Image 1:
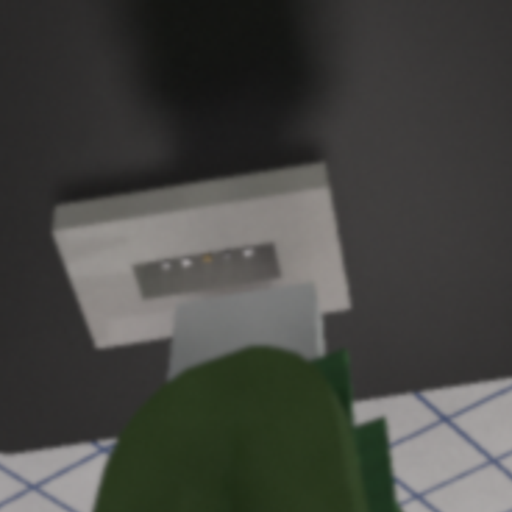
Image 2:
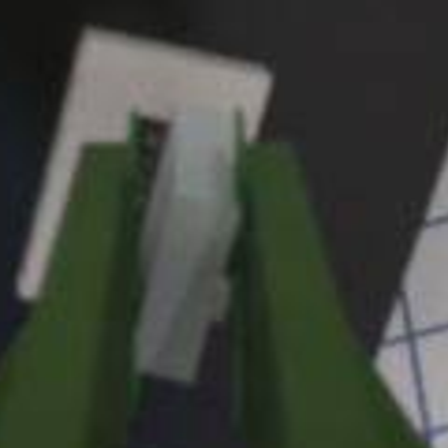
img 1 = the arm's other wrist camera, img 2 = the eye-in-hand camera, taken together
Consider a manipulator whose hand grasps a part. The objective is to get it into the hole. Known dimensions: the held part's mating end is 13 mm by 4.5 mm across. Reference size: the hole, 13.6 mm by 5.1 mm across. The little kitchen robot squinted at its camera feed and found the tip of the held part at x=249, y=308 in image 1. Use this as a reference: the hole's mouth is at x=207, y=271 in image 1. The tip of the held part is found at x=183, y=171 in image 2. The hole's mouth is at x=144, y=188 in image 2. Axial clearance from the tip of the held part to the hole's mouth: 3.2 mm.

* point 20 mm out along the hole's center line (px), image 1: x=212, y=471
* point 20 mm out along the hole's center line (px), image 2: x=177, y=287
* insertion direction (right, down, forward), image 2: [-0.15, -0.34, 0.93]
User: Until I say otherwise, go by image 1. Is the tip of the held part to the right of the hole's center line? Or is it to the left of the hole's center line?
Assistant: right
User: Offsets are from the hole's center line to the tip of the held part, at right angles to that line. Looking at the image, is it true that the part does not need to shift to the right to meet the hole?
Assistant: Yes
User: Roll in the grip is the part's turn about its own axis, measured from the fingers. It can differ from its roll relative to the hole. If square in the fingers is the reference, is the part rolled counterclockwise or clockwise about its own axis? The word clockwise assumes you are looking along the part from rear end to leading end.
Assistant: clockwise
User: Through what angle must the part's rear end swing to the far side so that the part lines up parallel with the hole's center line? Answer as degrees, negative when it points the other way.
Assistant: 8
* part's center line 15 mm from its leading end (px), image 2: x=183, y=242
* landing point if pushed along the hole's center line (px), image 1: x=247, y=281
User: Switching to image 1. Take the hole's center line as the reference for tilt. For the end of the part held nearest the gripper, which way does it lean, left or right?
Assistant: left
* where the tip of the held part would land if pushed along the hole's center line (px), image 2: x=178, y=158
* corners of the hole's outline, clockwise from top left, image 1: x=130, y=264, x=273, y=242, x=282, y=278, x=142, y=300
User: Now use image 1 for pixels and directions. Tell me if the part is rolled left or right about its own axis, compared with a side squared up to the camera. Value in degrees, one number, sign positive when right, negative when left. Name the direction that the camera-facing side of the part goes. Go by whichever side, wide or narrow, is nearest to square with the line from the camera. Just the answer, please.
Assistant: -12
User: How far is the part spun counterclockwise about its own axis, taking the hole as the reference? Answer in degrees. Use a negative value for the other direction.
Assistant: 2
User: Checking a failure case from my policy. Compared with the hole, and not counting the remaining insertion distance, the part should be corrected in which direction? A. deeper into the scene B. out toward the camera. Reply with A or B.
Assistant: B
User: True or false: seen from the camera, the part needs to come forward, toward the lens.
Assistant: True
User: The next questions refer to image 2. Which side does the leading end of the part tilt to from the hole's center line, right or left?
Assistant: right
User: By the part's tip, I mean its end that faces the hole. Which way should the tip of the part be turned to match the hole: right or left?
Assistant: Left
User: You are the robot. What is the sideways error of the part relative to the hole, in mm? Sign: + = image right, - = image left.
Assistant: +3.8 mm
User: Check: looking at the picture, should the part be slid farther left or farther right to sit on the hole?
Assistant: Farther left
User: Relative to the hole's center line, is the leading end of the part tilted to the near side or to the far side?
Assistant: far side
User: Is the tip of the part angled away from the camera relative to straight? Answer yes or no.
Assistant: yes
